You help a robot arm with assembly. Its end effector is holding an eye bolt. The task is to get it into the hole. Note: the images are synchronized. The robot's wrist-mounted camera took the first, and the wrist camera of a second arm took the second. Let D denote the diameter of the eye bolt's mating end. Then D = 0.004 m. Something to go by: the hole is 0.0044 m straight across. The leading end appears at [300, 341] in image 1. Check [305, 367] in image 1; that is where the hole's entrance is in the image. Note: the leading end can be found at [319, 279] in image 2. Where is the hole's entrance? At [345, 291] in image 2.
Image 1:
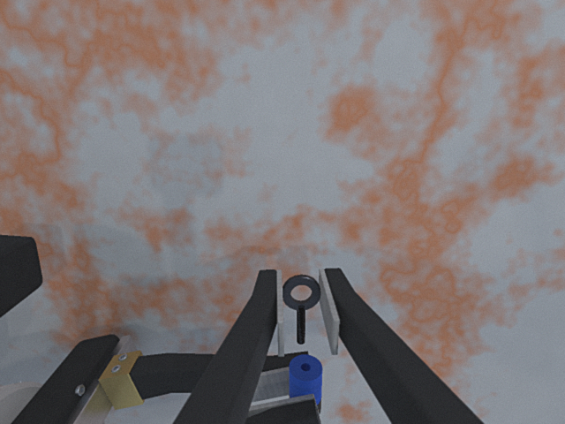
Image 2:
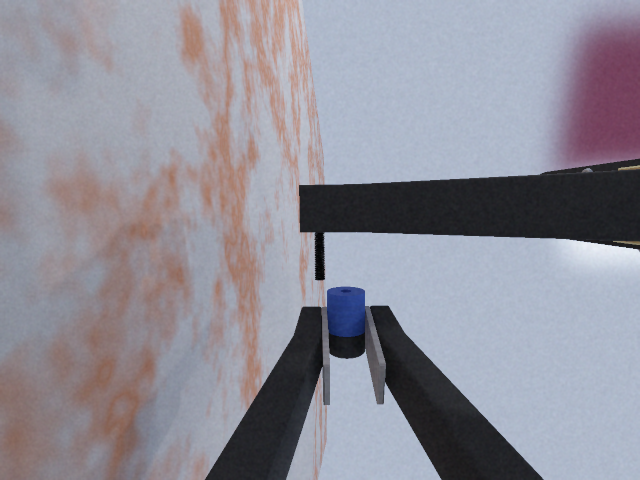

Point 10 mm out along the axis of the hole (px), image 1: [306, 348]
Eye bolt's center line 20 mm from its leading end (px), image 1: [301, 305]
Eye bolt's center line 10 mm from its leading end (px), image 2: [319, 253]
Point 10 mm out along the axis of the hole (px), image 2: [345, 265]
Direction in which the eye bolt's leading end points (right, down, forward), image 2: [0.01, 0.99, 0.10]
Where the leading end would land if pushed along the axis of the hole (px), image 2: [320, 292]
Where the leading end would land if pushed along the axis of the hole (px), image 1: [300, 350]

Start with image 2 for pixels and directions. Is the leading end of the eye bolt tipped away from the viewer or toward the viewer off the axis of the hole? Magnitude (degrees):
0°

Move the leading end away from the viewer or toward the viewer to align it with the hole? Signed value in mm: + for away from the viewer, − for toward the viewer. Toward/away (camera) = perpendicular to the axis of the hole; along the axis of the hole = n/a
1.7
